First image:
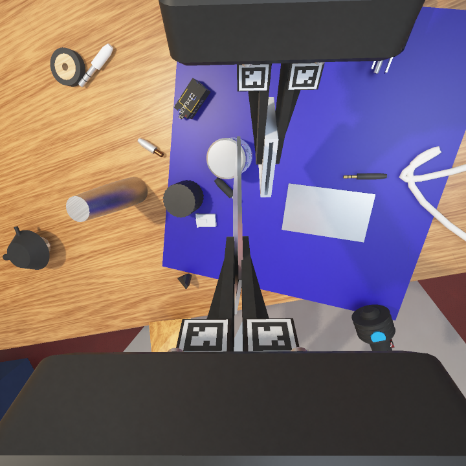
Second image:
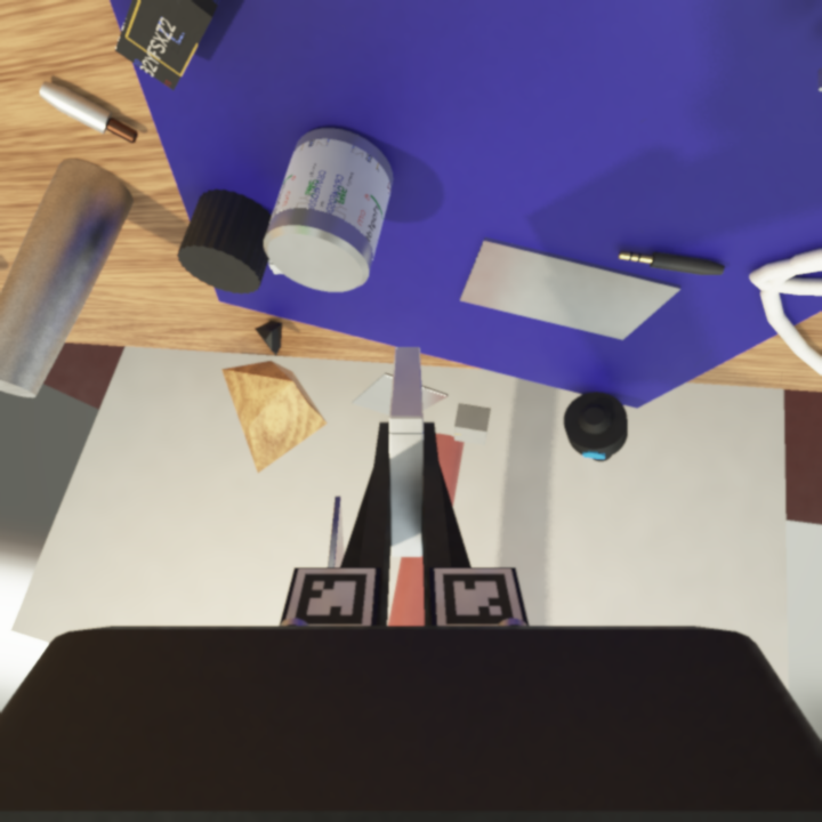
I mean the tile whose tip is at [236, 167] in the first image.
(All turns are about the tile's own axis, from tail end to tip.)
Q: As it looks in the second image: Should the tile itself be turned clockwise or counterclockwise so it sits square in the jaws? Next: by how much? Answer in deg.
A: 4° clockwise
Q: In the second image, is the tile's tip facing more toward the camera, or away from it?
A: toward
